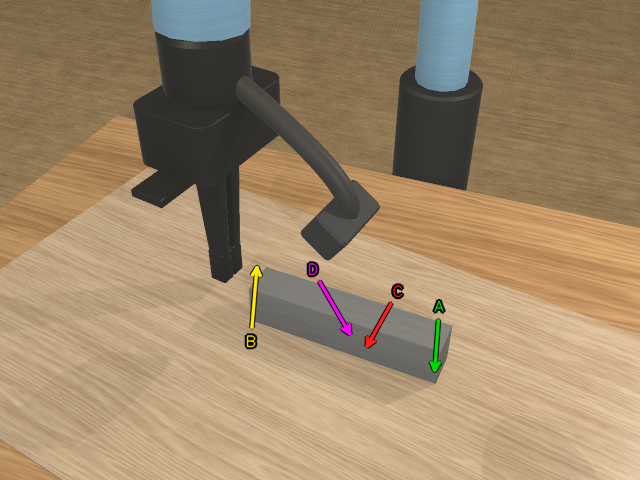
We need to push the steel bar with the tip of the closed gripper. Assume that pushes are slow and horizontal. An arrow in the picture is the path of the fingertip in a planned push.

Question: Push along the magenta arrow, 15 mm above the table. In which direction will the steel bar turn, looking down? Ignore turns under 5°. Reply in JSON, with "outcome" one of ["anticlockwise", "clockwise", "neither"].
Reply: {"outcome": "anticlockwise"}
